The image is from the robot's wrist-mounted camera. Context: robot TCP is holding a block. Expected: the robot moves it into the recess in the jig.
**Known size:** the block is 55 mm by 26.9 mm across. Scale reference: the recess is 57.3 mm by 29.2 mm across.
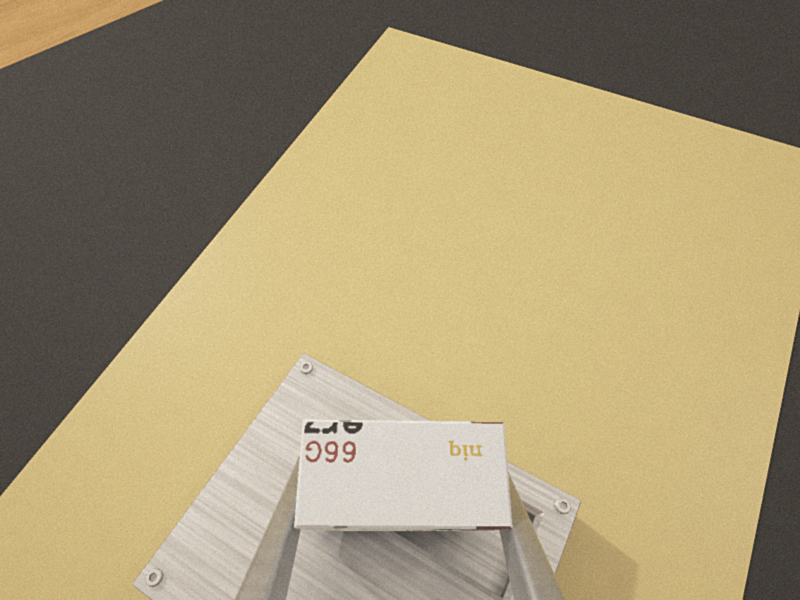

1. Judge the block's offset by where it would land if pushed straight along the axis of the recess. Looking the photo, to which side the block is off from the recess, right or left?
Left

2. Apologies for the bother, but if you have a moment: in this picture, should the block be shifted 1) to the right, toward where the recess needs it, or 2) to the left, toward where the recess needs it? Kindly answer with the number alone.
1

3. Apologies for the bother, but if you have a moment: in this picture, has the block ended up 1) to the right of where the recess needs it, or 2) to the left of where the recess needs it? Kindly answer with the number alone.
2

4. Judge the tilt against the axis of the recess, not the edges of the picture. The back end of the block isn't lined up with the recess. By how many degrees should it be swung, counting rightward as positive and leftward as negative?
-3°

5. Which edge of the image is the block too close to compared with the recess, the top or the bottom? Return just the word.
top

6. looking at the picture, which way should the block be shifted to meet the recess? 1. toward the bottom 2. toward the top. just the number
1

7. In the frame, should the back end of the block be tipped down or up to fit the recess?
up

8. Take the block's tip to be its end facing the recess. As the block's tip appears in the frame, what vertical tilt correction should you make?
Tip tilted down

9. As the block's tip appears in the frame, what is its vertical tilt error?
Tip tilted up

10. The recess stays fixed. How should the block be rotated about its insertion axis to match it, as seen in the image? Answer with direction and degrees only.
clockwise 29 degrees

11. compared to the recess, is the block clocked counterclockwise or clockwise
counterclockwise
